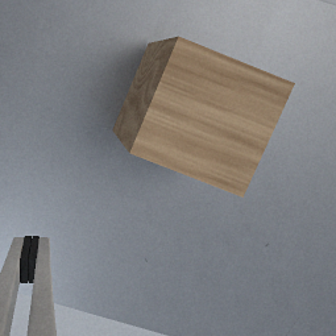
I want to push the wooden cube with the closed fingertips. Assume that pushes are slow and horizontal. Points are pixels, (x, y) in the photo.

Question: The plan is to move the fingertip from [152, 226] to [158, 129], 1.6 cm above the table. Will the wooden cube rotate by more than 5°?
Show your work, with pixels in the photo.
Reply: In the photo, it goes mostly up.
The center of mass is at [189, 110]. Projected to the push's height, it's at [180, 107].
The push's line passes left of the center of mass.
Pushing up, left of the center of mass, turns it clockwise.
Answer: Yes.
